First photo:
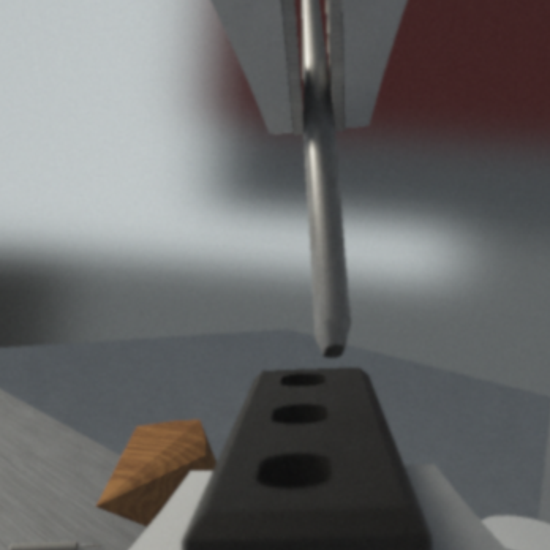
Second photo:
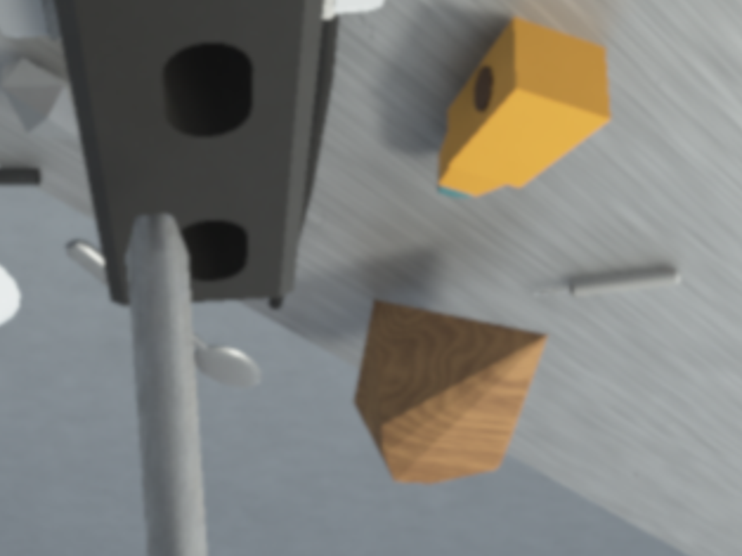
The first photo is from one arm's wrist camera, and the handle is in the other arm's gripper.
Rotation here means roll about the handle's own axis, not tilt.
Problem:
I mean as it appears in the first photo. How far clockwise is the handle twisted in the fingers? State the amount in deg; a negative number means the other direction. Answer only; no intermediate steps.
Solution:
8.0
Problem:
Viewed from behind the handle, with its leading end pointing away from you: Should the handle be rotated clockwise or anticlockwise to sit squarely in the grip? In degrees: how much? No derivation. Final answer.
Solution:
clockwise, 8.0°
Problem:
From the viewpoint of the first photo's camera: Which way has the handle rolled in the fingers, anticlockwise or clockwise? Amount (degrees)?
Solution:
clockwise, 8.0°
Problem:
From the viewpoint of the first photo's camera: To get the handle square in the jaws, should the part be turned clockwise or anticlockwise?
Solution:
anticlockwise
